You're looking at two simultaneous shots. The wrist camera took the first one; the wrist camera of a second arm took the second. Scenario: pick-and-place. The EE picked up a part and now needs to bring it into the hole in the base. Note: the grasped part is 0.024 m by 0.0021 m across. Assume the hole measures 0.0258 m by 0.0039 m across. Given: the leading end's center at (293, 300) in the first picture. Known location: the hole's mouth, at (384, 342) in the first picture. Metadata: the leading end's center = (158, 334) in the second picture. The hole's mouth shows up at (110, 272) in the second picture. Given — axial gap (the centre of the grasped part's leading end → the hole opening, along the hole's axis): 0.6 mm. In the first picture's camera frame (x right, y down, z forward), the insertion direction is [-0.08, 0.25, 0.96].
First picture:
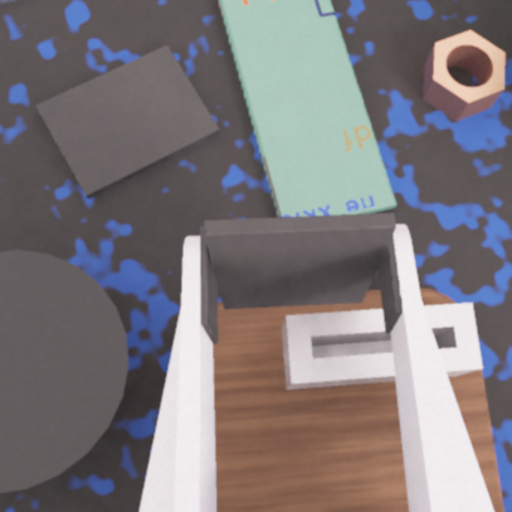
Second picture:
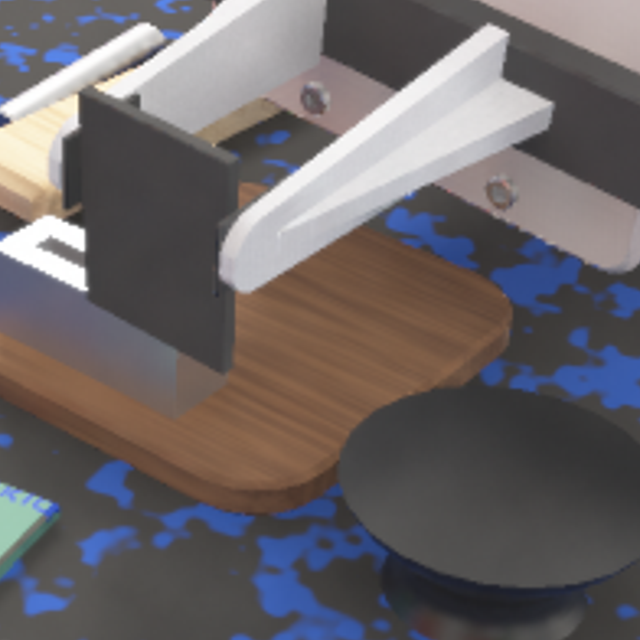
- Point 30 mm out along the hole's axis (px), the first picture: (436, 306)
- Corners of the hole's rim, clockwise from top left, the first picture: (310, 336), (454, 326), (457, 347), (312, 358)
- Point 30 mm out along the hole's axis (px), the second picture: (112, 68)
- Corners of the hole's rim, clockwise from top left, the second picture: (32, 245), (50, 235), (191, 300), (173, 312)
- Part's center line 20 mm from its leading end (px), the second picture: (157, 206)
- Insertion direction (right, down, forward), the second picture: [-0.03, 0.74, 0.67]
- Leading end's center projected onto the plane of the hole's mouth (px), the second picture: (158, 338)
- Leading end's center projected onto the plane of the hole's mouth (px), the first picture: (292, 301)
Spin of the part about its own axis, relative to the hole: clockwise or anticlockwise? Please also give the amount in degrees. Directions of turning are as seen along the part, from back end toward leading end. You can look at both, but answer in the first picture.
2° clockwise
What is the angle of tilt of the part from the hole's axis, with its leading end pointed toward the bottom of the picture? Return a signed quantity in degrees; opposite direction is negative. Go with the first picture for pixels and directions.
5
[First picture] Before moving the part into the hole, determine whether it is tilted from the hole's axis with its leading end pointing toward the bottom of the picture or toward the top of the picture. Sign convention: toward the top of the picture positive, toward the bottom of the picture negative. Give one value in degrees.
-5
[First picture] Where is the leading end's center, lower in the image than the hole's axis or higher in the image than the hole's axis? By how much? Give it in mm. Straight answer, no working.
7.0 mm higher
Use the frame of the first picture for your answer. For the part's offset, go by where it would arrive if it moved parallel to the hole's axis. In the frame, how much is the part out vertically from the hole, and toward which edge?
7.0 mm, toward the top edge
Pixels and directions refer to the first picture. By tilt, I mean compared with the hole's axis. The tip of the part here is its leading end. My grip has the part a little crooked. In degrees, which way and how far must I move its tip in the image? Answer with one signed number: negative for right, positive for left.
3°
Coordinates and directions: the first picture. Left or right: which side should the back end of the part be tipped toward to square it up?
Right
